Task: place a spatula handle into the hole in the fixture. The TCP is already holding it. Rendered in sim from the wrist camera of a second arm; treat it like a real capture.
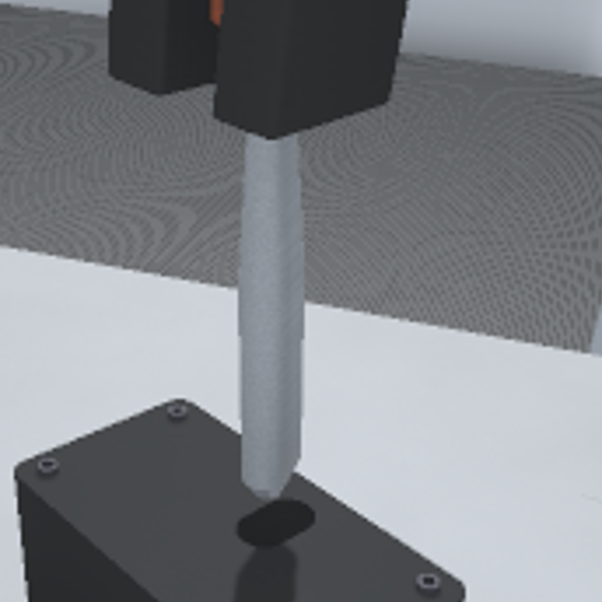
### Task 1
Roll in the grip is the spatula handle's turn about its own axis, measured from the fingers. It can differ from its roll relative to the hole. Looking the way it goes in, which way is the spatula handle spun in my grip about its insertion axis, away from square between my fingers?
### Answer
Counterclockwise
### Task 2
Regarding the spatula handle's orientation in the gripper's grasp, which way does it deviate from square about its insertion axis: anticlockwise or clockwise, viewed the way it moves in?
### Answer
Anticlockwise
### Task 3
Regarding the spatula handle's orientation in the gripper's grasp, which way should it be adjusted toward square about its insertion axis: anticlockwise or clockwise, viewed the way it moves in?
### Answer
Clockwise
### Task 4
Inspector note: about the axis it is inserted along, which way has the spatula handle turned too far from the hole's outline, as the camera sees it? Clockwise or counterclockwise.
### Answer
counterclockwise
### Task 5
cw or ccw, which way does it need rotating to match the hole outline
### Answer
cw
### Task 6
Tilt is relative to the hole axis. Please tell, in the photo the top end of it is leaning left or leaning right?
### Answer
left
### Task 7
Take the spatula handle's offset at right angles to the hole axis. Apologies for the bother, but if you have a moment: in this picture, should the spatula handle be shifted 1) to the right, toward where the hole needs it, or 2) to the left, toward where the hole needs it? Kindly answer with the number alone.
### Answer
1
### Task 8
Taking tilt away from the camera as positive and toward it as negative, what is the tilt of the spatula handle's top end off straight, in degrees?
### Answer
-3°
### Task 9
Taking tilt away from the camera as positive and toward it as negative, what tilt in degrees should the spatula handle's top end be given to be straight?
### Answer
+3°
